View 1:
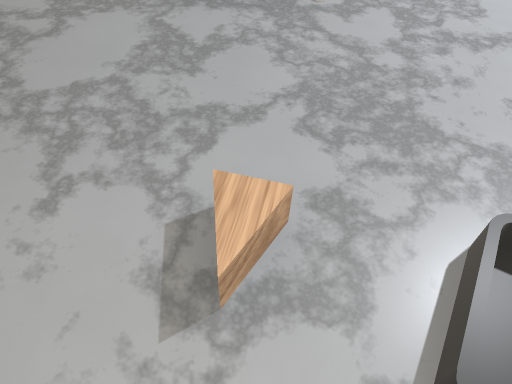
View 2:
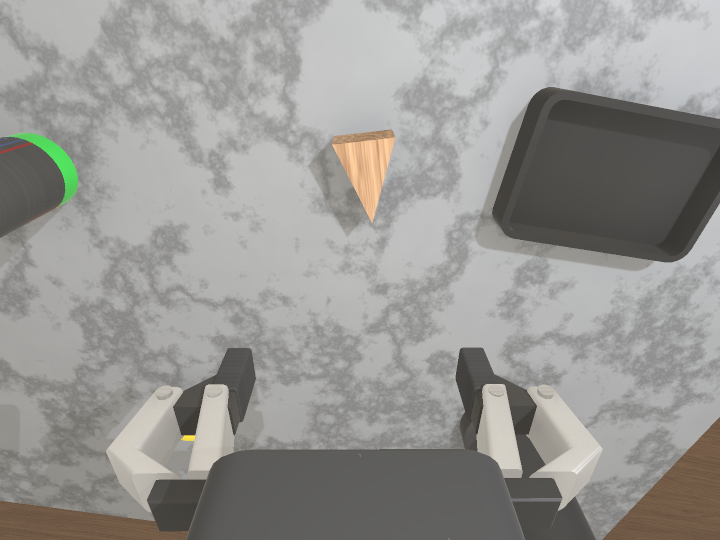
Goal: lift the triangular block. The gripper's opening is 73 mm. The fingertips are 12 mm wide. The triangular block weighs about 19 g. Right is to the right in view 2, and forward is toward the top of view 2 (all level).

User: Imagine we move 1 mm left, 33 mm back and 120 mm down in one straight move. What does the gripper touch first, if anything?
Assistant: Nothing

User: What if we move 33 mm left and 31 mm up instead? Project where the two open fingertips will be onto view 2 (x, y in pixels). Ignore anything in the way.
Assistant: (117, 439) and (367, 438)

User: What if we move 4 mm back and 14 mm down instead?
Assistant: (262, 347) and (448, 346)
